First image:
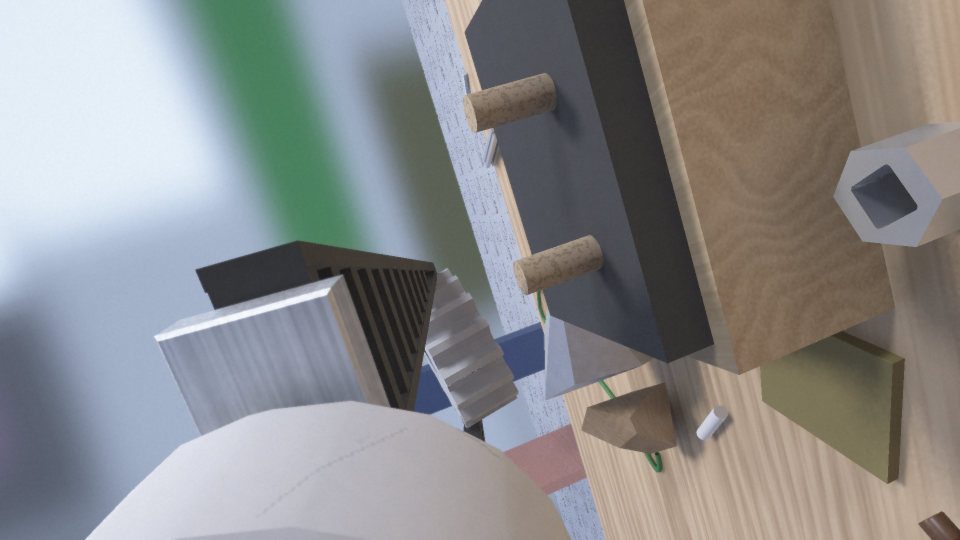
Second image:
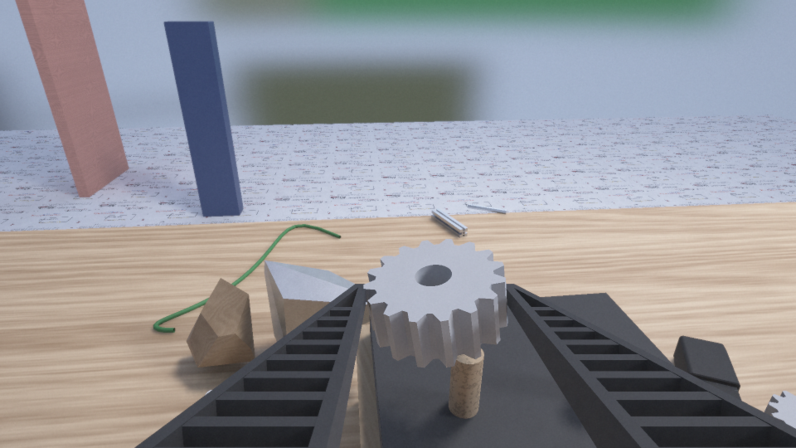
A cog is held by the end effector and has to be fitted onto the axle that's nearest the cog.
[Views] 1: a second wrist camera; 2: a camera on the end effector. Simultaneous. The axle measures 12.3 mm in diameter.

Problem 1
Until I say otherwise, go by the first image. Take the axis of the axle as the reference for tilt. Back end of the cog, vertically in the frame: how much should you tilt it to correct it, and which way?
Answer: 9°, up
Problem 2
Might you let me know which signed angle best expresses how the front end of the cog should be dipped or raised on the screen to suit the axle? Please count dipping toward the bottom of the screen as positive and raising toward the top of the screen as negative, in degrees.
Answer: +9°
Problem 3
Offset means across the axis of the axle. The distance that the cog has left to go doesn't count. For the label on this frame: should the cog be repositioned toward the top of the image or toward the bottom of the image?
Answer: Top
